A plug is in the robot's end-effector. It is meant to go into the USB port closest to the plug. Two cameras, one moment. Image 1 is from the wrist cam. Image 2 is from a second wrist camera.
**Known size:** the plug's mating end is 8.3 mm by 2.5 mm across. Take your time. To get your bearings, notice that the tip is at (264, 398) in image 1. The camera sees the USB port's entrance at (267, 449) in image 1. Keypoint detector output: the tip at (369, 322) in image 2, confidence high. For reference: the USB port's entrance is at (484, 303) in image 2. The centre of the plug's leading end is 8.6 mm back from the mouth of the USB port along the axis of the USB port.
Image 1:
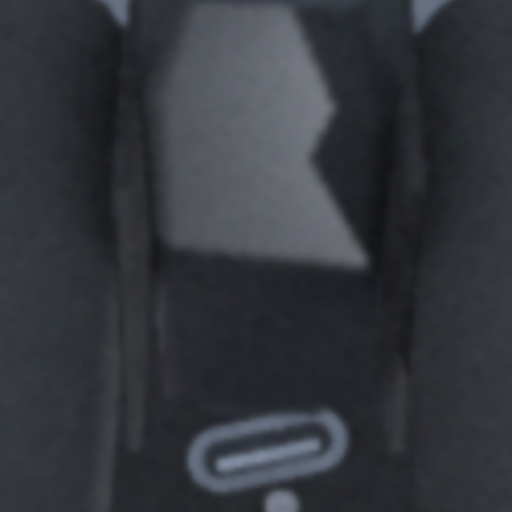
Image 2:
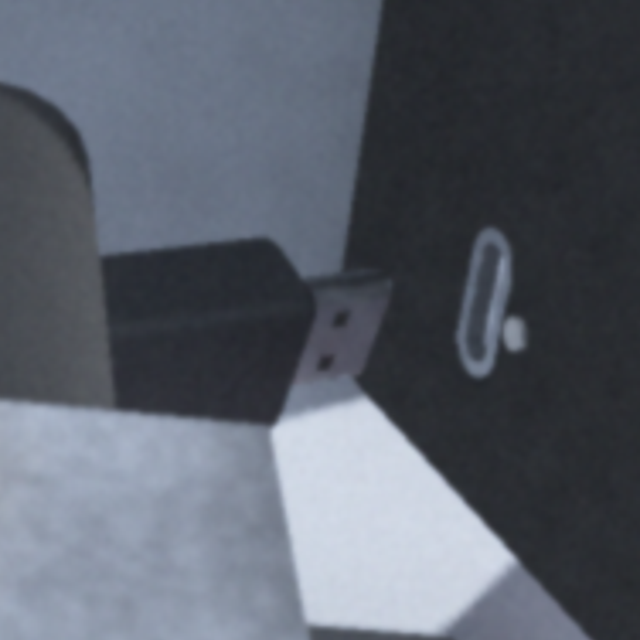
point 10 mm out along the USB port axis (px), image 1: (261, 379)
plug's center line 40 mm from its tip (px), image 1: (270, 57)
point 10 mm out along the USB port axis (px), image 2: (345, 320)
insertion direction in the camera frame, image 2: [0.96, -0.13, 0.25]
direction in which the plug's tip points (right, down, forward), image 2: [0.94, -0.14, 0.32]
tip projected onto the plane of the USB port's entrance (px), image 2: (489, 307)
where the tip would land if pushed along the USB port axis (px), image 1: (270, 457)
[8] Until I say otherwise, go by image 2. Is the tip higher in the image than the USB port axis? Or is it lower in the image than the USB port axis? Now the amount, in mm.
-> lower, 0.3 mm
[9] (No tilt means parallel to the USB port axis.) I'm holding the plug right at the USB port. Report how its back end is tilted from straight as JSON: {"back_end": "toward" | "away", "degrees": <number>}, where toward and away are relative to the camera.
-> {"back_end": "toward", "degrees": 4}
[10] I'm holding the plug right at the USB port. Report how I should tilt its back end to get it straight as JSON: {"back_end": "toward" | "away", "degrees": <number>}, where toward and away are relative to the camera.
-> {"back_end": "away", "degrees": 4}
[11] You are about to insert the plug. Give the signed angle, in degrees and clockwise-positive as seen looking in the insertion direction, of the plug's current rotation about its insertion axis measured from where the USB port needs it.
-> +13°
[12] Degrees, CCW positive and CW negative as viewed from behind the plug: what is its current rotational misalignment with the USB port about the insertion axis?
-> -13°
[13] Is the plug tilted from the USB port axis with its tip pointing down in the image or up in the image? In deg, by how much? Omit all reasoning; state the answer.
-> 0 degrees
